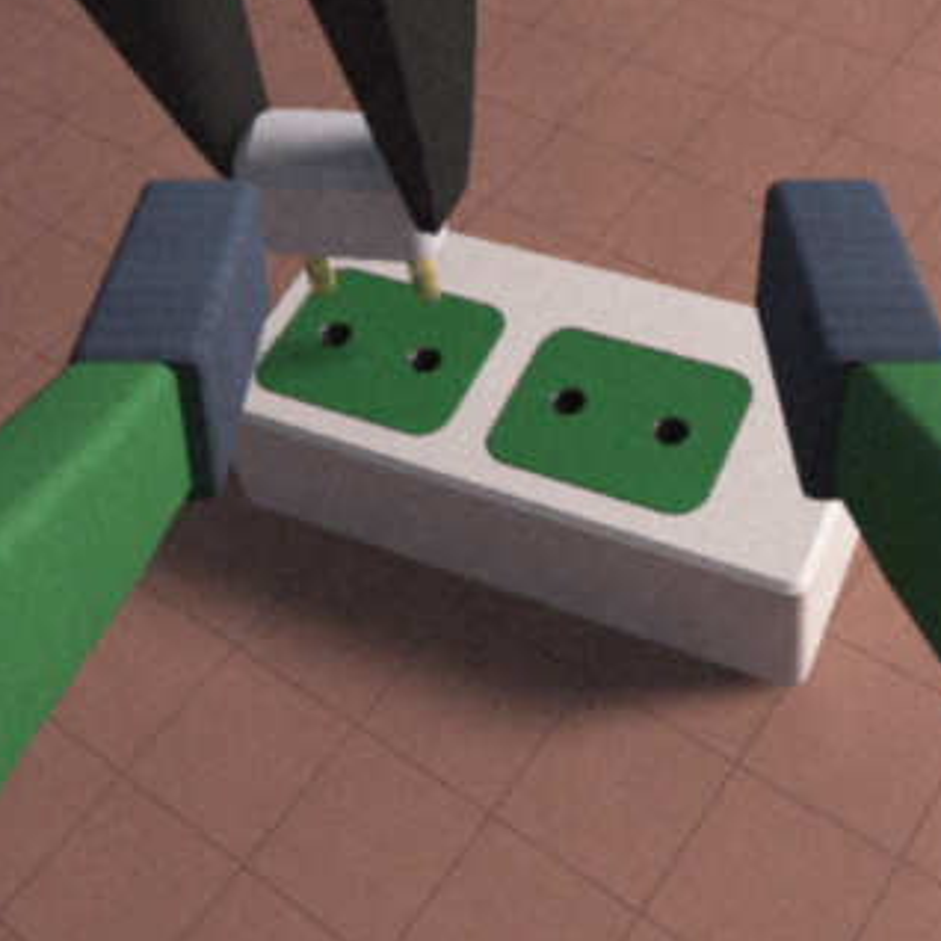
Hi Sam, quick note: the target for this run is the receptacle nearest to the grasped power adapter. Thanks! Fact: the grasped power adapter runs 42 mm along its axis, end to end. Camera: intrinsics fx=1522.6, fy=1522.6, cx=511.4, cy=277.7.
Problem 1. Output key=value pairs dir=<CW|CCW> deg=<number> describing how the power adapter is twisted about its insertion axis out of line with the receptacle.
dir=CCW deg=16
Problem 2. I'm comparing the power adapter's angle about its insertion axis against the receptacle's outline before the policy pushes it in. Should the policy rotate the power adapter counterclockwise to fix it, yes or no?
No.
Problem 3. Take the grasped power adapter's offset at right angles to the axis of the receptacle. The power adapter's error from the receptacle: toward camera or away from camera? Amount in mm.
Away from camera, 2 mm.
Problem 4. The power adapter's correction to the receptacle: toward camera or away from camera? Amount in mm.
Toward camera, 2 mm.
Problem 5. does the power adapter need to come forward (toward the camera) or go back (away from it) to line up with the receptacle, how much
forward, 2 mm
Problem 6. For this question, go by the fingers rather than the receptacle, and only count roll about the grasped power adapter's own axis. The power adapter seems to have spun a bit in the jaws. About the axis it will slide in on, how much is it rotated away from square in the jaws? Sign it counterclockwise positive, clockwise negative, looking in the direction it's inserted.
16°
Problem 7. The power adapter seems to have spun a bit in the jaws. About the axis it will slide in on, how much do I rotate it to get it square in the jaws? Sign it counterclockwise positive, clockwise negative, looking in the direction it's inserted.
-16°
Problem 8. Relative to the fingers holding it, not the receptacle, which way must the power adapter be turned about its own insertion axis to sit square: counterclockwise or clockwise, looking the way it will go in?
Clockwise
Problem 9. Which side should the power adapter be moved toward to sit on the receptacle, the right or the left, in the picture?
left
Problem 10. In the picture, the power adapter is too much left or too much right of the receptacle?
Too much right
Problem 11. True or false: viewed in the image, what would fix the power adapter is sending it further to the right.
False
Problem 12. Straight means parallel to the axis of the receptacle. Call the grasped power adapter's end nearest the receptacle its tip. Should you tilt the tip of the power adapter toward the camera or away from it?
toward
